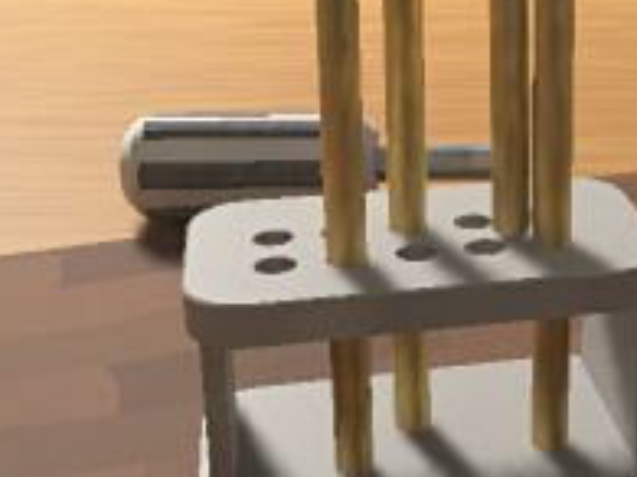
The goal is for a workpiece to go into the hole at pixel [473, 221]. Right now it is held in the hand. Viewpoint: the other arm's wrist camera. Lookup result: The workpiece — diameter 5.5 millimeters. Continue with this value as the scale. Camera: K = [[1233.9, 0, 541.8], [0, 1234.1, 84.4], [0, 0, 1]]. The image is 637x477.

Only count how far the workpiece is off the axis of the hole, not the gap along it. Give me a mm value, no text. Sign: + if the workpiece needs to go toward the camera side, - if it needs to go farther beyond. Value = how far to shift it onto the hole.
-6
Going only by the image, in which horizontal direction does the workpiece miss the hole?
Rightward
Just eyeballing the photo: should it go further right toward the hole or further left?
It should go further left.
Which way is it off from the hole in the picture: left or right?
Right
